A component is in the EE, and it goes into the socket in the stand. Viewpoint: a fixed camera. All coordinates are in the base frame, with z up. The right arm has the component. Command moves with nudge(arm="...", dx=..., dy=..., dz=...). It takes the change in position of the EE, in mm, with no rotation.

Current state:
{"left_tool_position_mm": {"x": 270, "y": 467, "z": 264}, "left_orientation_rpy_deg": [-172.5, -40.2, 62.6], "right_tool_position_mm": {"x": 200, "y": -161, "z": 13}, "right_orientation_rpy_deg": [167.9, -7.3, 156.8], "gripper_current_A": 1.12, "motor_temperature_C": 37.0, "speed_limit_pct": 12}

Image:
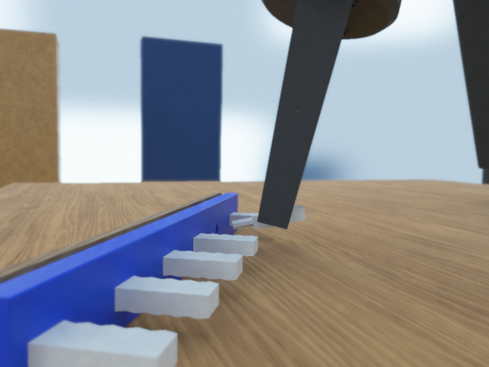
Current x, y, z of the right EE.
{"x": 200, "y": -161, "z": 13}
